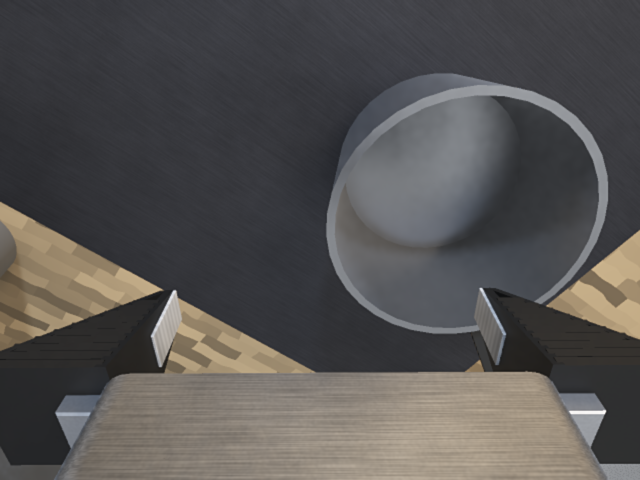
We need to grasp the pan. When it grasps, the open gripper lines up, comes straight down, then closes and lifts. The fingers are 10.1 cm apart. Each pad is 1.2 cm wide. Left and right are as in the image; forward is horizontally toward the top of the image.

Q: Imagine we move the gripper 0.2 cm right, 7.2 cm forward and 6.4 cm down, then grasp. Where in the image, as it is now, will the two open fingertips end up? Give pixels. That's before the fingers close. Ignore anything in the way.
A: (201, 53) and (463, 49)

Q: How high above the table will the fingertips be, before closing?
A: 4.6 cm

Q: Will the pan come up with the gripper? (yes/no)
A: no

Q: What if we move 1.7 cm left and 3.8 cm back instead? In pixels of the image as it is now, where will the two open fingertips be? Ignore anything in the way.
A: (149, 383) and (413, 382)

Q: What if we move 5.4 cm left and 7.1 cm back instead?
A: (76, 439) and (317, 438)
